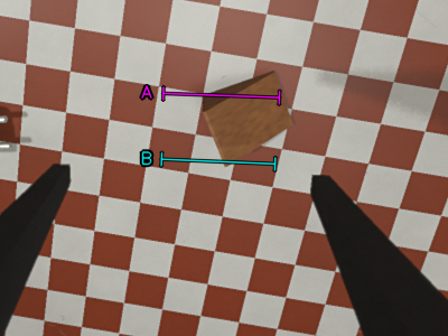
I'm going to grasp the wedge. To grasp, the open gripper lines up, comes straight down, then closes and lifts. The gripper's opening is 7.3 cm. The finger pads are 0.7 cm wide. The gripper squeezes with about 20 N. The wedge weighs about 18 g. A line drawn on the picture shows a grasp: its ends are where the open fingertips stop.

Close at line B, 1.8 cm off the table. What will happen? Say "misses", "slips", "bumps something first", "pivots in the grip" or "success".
slips
